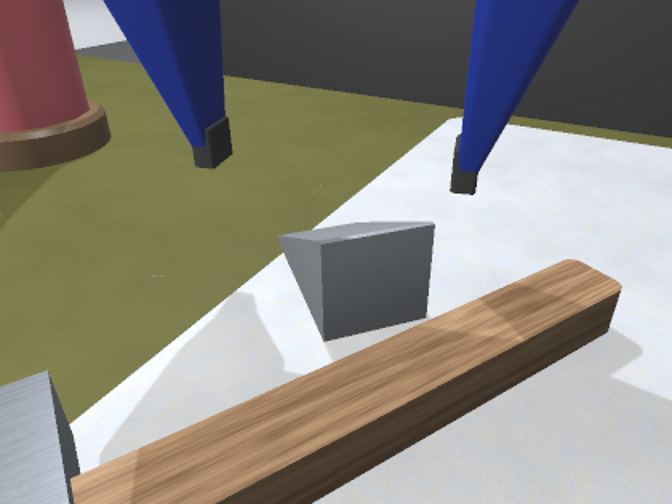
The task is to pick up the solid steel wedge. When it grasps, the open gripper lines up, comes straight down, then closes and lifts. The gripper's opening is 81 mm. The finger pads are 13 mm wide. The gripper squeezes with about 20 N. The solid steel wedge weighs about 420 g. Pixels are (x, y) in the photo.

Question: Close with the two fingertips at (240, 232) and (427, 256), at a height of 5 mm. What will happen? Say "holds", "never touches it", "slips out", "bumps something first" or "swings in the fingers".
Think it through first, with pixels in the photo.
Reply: Way in: clear.
The fingers overlap it by 17 mm from their tips.
They meet a corner or a slope.
That's too steep for friction to hold.
Answer: slips out
